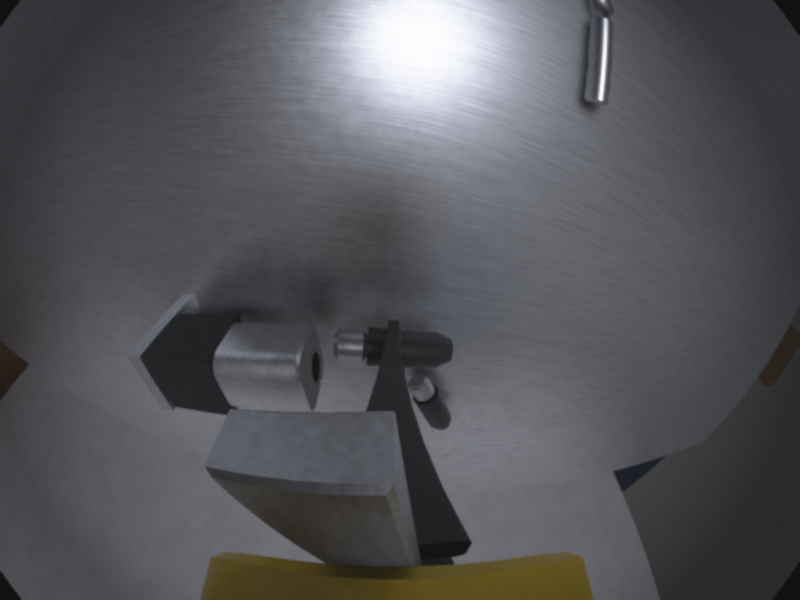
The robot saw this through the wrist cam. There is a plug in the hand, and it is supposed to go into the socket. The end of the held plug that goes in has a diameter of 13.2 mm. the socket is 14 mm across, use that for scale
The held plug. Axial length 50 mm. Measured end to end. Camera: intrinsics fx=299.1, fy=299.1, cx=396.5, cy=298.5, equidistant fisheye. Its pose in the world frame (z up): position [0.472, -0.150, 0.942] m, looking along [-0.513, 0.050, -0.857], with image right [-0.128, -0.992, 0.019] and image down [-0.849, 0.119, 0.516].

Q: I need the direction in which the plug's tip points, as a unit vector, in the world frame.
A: [0.24, 0.97, 0.03]
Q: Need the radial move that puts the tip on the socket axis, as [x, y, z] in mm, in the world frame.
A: [-12.1, 1.3, 1.3]
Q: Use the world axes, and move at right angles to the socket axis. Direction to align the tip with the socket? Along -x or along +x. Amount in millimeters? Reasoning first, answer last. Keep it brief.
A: Move toward the bottom of the picture ≈ 10.0 mm, along [-0.74, 0.08, 0.67]
Move to the far side ≈ 7.1 mm, along [-0.66, 0.07, -0.75]
x: 10.0 × -0.74 + 7.1 × -0.66 = -12.1 mm
=> -x, 12.1 mm
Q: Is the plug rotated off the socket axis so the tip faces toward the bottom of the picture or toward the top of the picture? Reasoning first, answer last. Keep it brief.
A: Tip at (334, 343)
30 mm back along its center line: (405, 348)
If it were straight, that would be at (405, 342)
The difference has a component of 5.5 px toward the bottom of the picture
At about 2.36 px/mm, that's 5.5 / 2.36 = 2.3 mm
Its back end leans asin(2.3 / 30) = 4° that way, so its tip points toward the top of the picture
=> up
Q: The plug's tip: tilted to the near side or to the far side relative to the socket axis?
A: near side
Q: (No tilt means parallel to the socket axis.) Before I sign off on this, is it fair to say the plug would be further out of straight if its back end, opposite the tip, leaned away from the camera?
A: Yes
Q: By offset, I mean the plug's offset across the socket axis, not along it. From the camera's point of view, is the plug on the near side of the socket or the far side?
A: The near side.
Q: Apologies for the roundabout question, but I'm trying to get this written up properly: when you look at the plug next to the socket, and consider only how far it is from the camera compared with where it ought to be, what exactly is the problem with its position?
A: It's too close to the camera
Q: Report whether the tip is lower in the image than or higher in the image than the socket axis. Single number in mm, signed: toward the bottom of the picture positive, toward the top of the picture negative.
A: -10.0
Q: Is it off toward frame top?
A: Yes
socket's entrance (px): (315, 366)
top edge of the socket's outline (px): (315, 351)
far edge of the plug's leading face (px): (335, 344)
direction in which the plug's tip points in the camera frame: [-0.99, -0.07, -0.10]
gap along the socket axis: 10.3 mm
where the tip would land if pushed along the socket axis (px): (311, 344)
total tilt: 8 deg
